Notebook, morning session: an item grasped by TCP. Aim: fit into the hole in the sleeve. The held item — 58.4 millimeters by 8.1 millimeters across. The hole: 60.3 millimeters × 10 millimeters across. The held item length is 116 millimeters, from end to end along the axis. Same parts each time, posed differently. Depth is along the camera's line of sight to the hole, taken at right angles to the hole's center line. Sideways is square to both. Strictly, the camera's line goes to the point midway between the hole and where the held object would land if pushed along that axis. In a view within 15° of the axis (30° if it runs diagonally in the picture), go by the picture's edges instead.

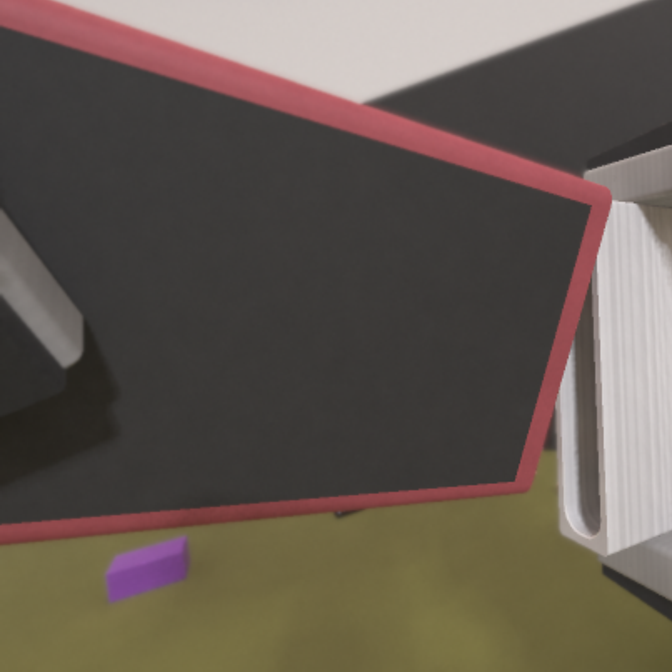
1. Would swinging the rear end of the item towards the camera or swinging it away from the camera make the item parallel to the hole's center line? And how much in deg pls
3° away
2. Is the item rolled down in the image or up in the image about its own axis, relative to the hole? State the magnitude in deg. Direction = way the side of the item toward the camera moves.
17° down
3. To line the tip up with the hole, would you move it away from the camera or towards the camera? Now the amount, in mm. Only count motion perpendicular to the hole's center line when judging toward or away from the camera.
2.0 mm away
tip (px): [560, 341]
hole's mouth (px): [576, 371]
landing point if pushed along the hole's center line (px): [579, 340]
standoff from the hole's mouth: 4.5 mm

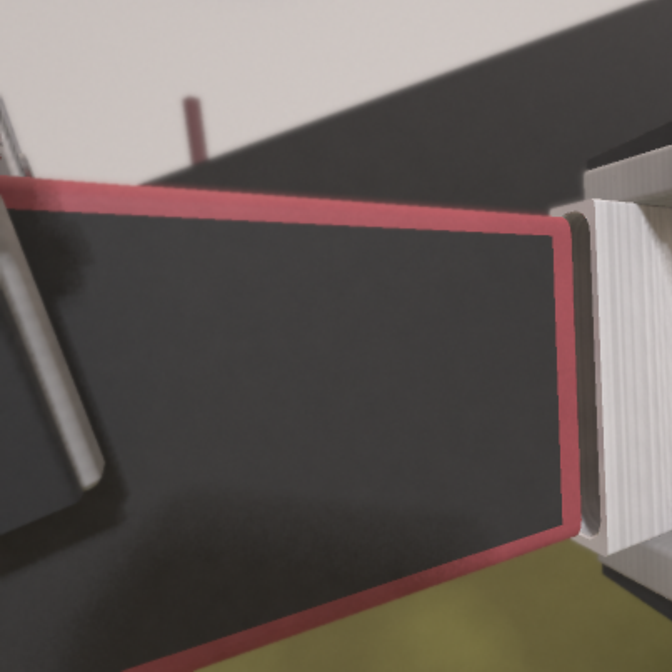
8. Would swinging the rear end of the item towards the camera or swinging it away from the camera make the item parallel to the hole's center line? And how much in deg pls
0°
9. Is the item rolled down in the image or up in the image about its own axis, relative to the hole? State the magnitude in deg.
0°
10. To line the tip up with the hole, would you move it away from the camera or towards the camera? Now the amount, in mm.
0.0 mm
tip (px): [565, 373]
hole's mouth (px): [576, 371]
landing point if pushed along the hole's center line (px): [576, 371]
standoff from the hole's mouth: 2.7 mm

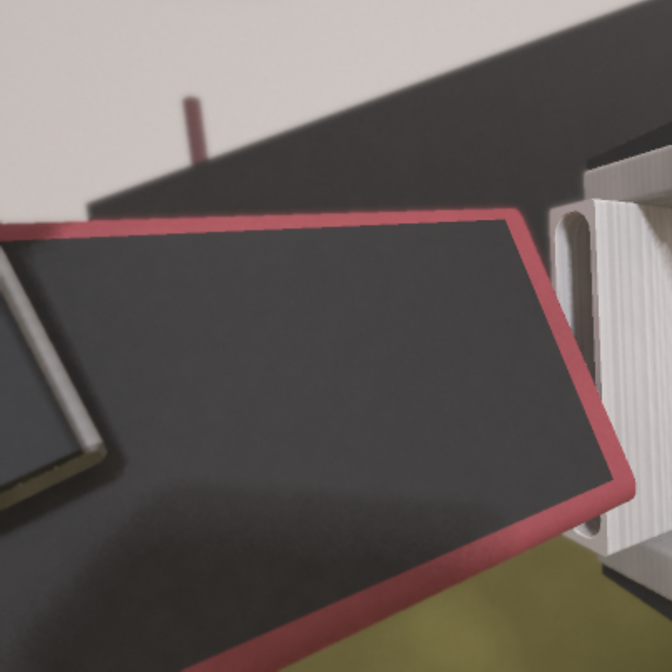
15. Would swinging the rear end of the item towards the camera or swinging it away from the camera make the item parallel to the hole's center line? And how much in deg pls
0°
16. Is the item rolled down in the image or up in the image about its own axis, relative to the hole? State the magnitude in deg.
27° up
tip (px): [564, 342]
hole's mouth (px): [576, 371]
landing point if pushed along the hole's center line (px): [576, 341]
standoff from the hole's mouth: 2.8 mm

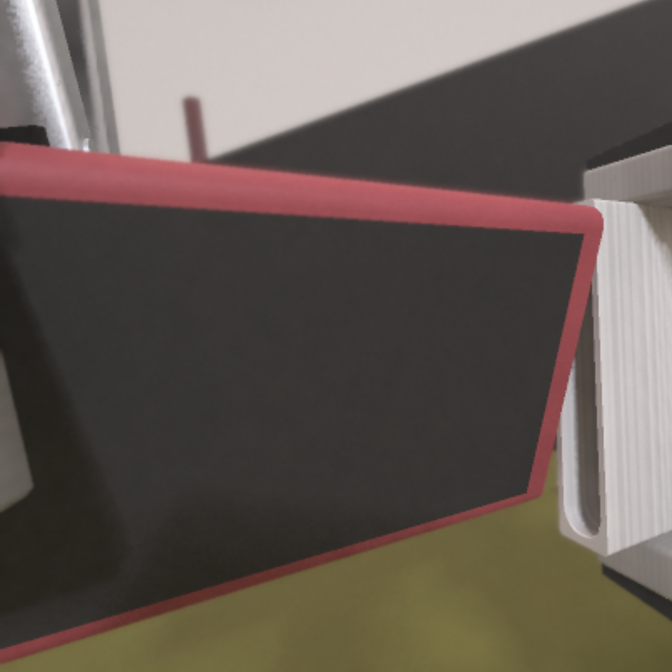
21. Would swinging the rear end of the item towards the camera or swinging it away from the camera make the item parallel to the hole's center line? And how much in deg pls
2° away
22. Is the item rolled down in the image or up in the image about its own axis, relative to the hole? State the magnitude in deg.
21° down
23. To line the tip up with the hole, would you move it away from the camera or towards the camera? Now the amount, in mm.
0.6 mm towards
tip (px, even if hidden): [561, 359]
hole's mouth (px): [576, 371]
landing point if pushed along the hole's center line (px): [572, 357]
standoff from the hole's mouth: 2.8 mm

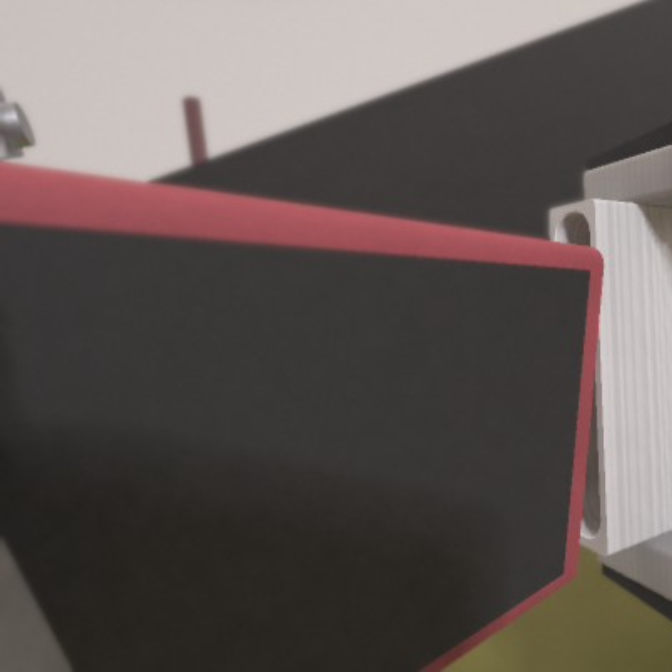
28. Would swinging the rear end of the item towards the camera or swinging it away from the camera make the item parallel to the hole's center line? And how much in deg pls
17° away
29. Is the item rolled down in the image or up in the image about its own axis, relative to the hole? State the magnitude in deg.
7° down
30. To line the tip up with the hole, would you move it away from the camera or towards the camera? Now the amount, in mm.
3.8 mm away
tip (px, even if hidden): [573, 412]
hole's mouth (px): [576, 371]
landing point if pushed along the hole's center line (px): [595, 408]
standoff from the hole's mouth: 5.2 mm

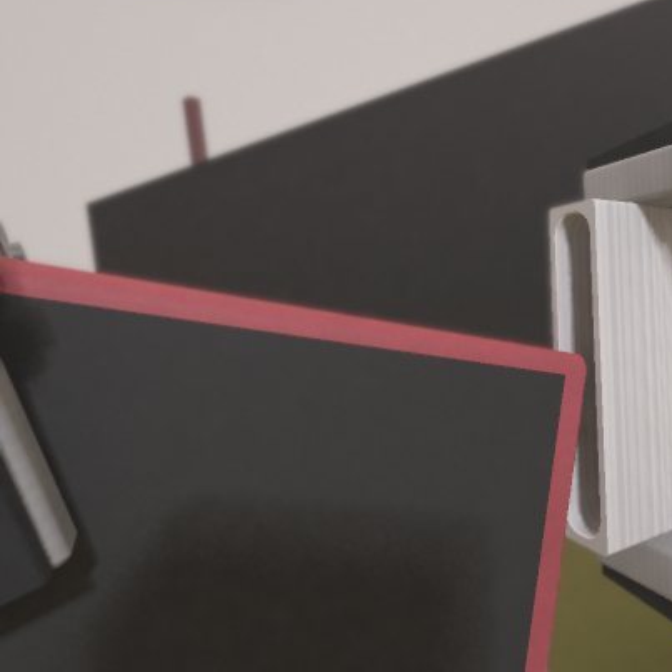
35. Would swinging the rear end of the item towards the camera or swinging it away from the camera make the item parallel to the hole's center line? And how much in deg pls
1° towards
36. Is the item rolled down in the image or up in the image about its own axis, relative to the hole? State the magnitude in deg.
0°
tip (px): [556, 516]
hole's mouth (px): [576, 371]
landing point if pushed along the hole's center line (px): [583, 508]
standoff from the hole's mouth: 6.3 mm

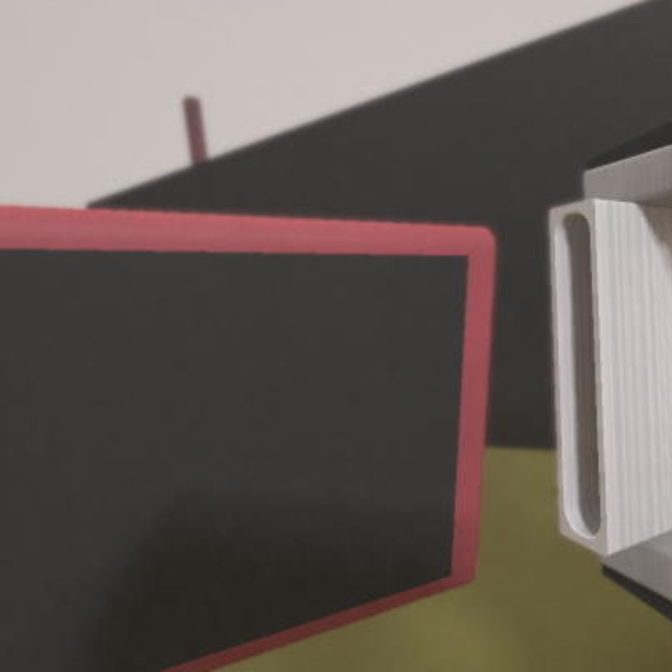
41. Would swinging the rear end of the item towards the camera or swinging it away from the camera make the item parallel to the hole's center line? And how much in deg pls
2° towards
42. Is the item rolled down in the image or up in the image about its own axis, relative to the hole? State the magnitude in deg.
11° down
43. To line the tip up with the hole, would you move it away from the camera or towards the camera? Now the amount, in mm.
1.4 mm away
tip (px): [477, 407]
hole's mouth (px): [576, 371]
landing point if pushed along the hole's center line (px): [584, 390]
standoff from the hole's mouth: 22.8 mm

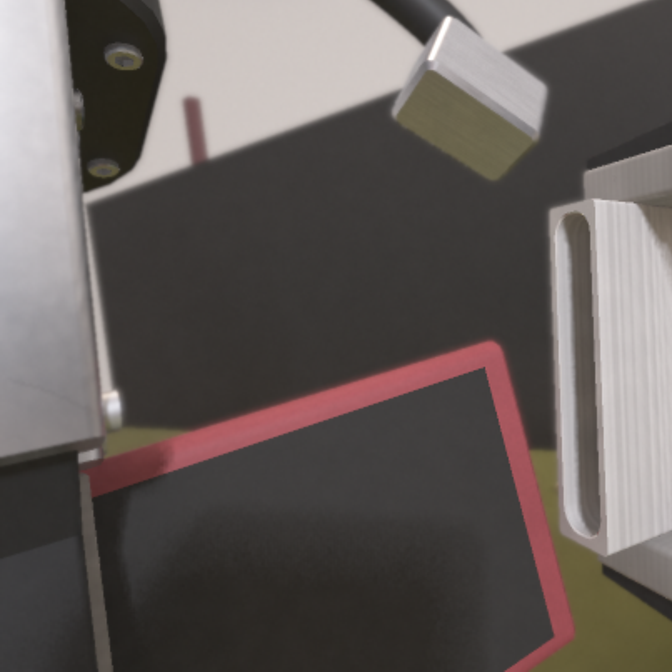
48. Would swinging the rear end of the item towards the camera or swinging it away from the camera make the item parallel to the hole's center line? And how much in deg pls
6° towards
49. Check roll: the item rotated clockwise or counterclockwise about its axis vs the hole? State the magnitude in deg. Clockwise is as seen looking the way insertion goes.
7° counterclockwise
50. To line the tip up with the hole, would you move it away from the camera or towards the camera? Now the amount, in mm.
14.2 mm towards
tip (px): [530, 486]
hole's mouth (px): [576, 371]
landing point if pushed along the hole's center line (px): [553, 479]
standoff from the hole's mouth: 5.6 mm
